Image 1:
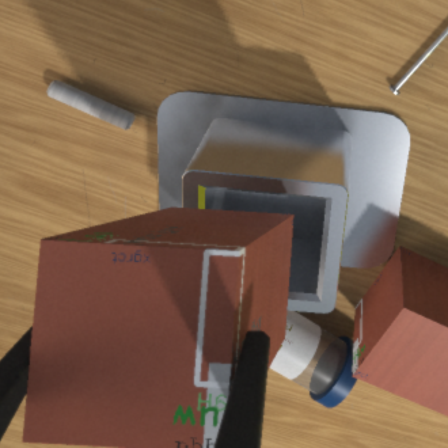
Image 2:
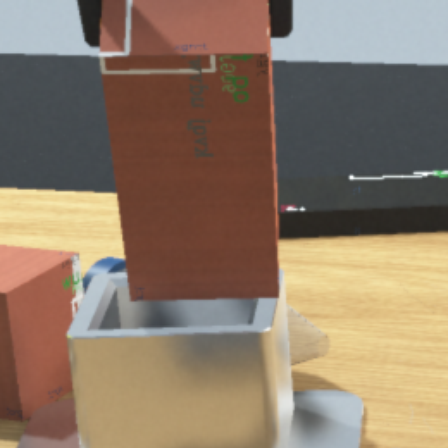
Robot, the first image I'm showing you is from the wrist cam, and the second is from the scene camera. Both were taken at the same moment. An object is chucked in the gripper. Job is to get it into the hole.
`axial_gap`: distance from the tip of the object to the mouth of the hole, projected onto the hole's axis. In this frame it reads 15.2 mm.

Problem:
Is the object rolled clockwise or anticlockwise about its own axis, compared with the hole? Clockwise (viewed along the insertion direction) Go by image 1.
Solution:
anticlockwise
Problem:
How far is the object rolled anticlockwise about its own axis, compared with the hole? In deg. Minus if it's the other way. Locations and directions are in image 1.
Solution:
3
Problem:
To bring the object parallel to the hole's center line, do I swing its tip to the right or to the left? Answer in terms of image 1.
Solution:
left
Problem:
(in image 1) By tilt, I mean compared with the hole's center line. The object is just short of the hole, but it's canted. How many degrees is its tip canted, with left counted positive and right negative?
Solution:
-9°
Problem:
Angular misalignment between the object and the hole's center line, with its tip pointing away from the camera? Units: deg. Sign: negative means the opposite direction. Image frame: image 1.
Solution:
26
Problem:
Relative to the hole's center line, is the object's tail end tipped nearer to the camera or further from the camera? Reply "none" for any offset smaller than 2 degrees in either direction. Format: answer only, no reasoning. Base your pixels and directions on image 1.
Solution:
nearer
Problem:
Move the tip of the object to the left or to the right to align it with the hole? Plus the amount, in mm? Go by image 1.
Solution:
9 mm right
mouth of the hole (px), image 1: (262, 246)
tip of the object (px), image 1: (228, 272)
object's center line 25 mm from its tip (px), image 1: (208, 287)
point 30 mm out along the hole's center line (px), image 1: (247, 302)
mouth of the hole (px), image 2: (178, 300)
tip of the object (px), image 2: (205, 246)
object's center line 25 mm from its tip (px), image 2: (199, 179)
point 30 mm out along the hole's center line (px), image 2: (168, 196)
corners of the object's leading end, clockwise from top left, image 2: (134, 196), (277, 194), (279, 298), (130, 301)
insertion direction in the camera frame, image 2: [0.04, 0.88, 0.47]
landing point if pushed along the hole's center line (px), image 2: (210, 299)
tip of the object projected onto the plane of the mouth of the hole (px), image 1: (237, 245)
